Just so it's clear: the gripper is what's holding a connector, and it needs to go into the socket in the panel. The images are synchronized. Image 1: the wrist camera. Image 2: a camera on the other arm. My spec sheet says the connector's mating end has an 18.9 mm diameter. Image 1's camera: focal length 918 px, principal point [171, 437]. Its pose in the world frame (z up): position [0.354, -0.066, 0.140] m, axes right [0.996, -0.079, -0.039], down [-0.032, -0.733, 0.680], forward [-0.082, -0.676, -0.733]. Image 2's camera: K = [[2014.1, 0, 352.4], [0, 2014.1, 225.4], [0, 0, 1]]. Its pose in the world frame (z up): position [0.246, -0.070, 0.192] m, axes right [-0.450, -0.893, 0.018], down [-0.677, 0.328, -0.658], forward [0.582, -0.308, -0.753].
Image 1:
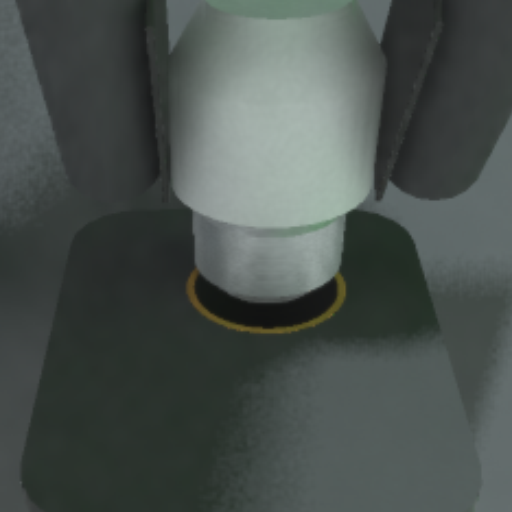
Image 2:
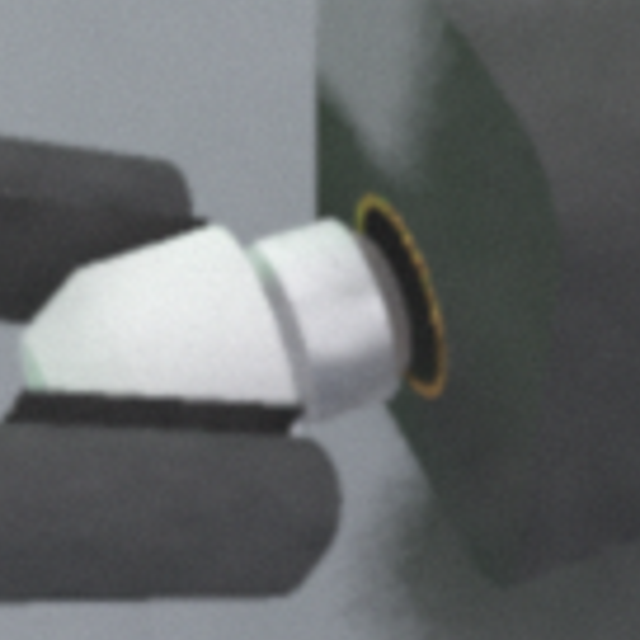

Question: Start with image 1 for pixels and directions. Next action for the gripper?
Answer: It's lined up and straight, so slide it straight in.
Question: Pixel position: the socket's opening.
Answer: [265, 286]
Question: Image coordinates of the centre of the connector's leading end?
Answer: [266, 274]
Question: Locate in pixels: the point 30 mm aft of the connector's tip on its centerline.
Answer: [276, 42]
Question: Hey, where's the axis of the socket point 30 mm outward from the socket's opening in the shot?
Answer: [276, 60]
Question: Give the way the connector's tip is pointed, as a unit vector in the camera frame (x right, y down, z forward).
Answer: [0.03, 0.73, 0.68]
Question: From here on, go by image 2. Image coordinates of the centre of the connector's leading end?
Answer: [382, 301]
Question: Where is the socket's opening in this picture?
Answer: [399, 296]
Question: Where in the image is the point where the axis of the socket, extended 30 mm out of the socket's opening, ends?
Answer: [116, 391]
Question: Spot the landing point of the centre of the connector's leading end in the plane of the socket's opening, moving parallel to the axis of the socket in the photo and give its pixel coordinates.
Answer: [399, 295]
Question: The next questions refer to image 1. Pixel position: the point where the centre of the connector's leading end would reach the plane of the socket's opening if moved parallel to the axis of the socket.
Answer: [265, 287]
